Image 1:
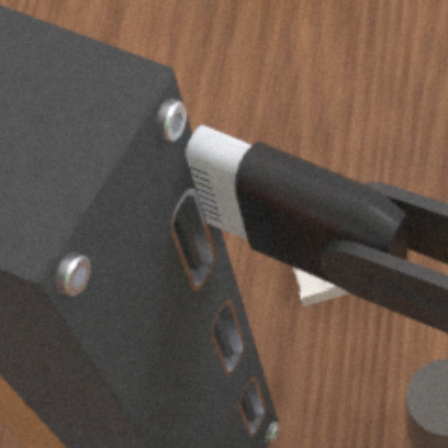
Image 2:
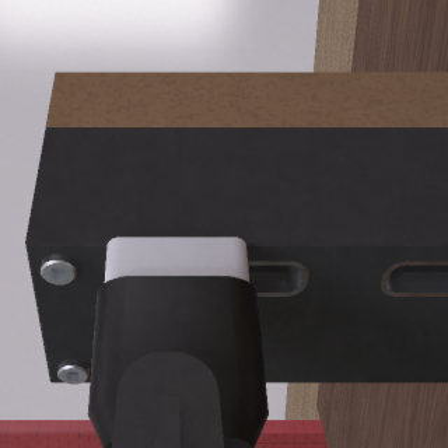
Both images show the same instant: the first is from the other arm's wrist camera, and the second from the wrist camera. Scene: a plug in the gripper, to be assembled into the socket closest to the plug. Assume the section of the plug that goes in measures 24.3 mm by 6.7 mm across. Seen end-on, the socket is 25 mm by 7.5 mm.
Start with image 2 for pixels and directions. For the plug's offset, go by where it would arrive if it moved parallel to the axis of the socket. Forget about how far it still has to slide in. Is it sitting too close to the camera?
Yes

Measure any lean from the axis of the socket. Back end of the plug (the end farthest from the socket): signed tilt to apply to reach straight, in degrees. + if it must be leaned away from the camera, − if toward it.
-2°

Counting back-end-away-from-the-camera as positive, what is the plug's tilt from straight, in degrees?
2 degrees

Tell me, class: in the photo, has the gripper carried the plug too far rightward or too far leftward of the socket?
It has carried it too far leftward.
